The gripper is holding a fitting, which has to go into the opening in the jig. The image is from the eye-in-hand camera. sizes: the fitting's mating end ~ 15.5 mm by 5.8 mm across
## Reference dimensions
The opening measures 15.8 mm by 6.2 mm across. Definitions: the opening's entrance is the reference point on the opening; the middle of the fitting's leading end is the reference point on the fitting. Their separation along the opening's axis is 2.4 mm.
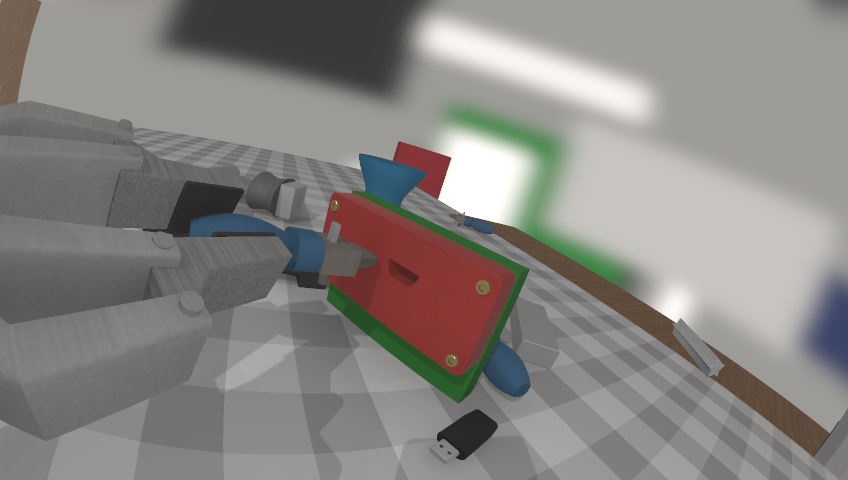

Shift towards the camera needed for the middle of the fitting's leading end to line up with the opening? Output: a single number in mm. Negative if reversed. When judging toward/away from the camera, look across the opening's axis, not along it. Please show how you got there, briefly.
Tip at (370, 258), opening at (401, 274)
Gap along the axis ≈ 2.4 mm
Pushed straight in, it lands at (375, 257)
Its miss has a component of 23.4 px farther from the camera
Scale that way ≈ 1.89 px/mm
Offset = 23.4 / 1.89 = 12.4 mm
Answer: 12.4

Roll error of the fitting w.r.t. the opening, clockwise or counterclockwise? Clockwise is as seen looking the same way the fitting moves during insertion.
Counterclockwise

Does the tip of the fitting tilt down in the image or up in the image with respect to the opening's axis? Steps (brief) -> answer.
Tip at (370, 258)
50 mm back along its center line: (245, 241)
If it were straight, that would be at (252, 270)
The difference has a component of 31.3 px up in the image
At about 3.29 px/mm, that's 31.3 / 3.29 = 9.5 mm
Its tail end leans asin(9.5 / 50) = 11° that way, so its tip points down in the image
Answer: Down

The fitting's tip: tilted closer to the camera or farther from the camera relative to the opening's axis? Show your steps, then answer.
If it were straight, the fitting would be seen about 46° from end-on
It's seen about 54° from end-on
Its tail end leans 54 - 46 = 8° farther from the camera, so its tip points closer to the camera
Answer: Closer
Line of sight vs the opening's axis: 41 deg
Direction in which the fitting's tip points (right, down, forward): [0.70, 0.13, 0.71]
